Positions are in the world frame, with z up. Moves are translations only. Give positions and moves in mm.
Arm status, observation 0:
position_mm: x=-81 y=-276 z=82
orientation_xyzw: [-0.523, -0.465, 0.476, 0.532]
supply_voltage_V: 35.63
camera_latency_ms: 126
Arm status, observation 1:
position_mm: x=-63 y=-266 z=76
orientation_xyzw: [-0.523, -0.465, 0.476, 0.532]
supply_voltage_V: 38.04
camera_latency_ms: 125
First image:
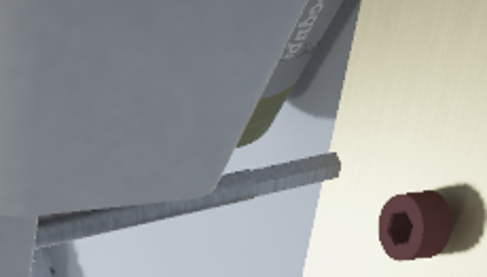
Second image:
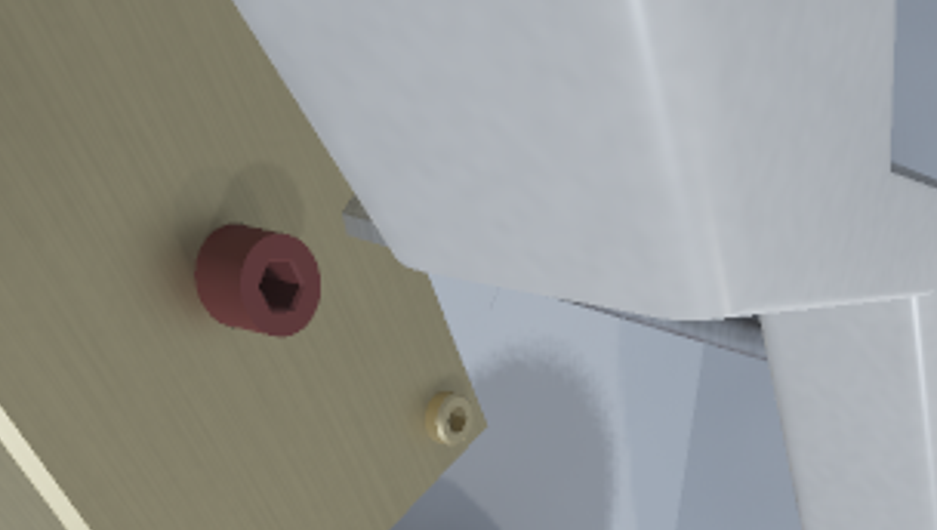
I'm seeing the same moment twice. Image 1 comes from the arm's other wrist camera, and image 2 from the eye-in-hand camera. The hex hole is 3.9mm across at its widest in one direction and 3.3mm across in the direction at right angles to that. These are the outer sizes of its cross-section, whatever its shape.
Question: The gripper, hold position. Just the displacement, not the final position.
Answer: x=0 y=0 z=0
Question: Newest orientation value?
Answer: [-0.523, -0.465, 0.476, 0.532]
